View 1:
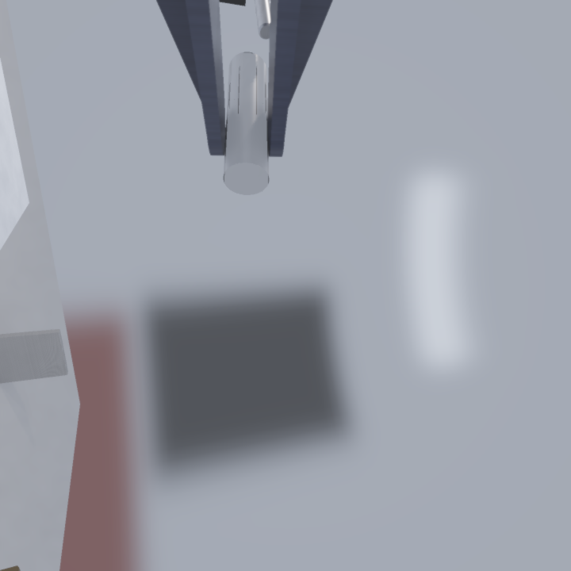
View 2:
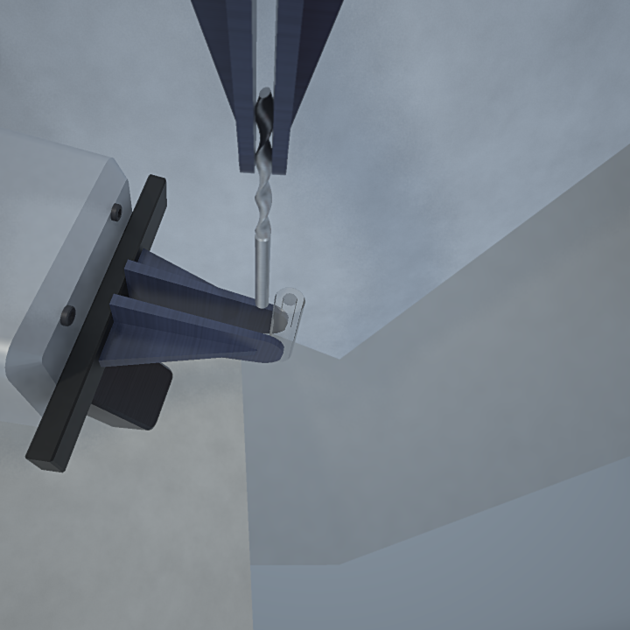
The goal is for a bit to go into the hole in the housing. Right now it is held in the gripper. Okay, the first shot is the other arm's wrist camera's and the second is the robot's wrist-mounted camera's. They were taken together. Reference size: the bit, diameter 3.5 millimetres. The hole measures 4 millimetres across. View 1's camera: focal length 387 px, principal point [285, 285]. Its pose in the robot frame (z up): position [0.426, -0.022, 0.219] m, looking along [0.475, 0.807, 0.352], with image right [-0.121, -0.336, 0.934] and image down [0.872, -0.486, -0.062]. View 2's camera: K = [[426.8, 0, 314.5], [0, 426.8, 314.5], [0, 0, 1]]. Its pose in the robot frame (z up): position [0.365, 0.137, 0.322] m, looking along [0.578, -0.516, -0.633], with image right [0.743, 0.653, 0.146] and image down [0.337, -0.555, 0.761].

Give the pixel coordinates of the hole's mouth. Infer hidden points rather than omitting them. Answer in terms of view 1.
[248, 69]

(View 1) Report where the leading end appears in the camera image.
[266, 32]

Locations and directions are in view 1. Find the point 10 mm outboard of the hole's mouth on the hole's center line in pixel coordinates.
[248, 43]

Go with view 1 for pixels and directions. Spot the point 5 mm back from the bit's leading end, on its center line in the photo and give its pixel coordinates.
[264, 17]

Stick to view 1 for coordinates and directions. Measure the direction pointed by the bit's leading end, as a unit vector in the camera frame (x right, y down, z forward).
[0.11, 0.91, -0.41]

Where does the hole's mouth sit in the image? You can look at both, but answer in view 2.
[290, 299]

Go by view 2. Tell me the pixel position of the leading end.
[261, 303]

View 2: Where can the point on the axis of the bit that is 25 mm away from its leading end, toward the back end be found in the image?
[262, 235]

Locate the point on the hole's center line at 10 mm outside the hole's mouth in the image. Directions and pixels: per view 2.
[294, 278]

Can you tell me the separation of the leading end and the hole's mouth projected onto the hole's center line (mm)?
2

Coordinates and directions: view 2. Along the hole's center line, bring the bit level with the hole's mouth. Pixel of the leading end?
[261, 307]

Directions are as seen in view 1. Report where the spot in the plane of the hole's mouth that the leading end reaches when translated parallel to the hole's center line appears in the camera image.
[266, 37]

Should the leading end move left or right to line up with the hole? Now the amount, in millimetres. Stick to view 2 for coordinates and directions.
7 mm right

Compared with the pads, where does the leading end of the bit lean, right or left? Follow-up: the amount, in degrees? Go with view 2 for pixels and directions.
0°

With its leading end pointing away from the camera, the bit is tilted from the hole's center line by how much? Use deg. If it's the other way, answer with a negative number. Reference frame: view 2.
-5

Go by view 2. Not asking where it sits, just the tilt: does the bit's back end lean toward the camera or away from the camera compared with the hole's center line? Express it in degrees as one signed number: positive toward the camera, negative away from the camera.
-5

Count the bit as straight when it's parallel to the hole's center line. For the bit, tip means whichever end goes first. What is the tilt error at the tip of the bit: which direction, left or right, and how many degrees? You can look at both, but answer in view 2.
Right, 3°

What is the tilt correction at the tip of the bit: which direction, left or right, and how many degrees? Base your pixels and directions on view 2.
Left, 3°

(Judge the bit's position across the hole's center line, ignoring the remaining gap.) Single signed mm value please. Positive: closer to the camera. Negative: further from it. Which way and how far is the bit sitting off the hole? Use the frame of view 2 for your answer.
4

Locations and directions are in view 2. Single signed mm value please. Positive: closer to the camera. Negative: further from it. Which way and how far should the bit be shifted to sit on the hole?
-4
